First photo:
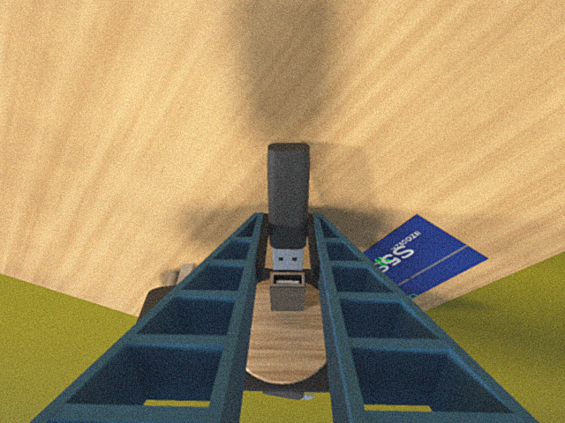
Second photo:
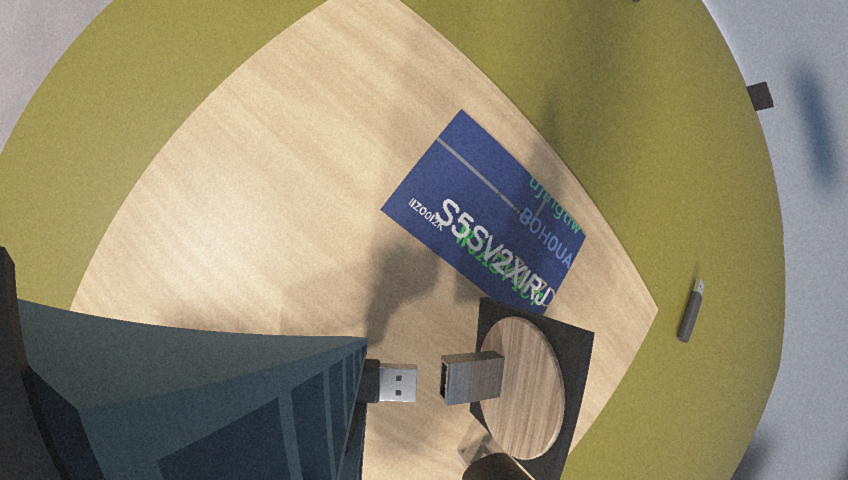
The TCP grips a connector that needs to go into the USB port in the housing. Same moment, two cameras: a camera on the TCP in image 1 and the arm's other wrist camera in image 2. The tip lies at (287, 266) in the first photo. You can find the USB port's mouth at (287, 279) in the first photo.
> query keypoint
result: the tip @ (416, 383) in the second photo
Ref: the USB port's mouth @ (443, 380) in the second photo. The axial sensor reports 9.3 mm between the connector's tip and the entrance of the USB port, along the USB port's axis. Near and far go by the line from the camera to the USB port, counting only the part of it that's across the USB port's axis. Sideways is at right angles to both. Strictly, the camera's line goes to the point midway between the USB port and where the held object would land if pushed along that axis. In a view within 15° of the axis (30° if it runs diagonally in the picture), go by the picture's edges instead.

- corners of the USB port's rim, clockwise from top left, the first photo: (273, 274), (301, 274), (302, 284), (273, 284)
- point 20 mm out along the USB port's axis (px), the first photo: (287, 250)
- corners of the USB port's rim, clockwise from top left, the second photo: (442, 361), (447, 366), (444, 400), (439, 393)
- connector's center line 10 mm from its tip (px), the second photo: (385, 381)
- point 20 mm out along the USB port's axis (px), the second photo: (383, 385)
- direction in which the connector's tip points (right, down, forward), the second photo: [1.00, 0.05, 0.05]
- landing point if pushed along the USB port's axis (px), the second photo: (443, 380)
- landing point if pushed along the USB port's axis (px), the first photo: (287, 279)

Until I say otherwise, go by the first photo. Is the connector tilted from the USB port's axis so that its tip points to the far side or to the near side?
near side

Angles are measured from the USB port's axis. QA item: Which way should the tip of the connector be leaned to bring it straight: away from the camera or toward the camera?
The tip should be leaned 14° away from the camera.

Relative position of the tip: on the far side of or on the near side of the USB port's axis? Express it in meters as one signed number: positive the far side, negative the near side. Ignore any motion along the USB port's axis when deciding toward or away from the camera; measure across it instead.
0.0000
